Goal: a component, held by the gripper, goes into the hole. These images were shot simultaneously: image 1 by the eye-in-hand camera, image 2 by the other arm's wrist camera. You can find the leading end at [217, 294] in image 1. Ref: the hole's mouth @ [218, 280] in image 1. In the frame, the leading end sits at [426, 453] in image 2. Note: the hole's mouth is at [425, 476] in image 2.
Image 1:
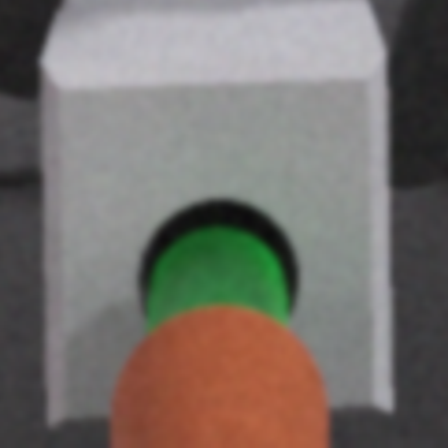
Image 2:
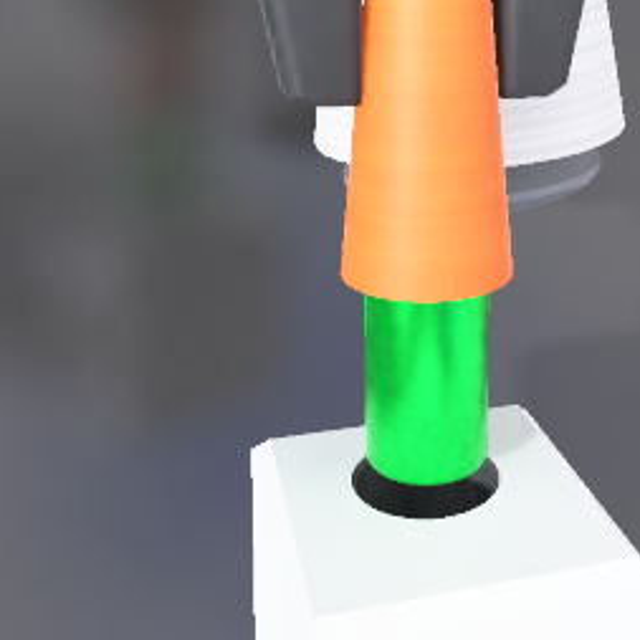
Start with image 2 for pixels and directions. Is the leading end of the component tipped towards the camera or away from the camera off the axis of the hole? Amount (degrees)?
0°
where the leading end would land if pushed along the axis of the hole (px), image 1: [217, 281]
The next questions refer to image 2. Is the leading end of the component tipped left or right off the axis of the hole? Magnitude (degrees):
0°
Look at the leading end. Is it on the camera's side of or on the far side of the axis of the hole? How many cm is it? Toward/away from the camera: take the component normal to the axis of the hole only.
0.02 cm to the far side
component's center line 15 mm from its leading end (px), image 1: [219, 391]
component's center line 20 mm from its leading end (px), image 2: [426, 253]
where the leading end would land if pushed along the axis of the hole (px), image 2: [426, 475]
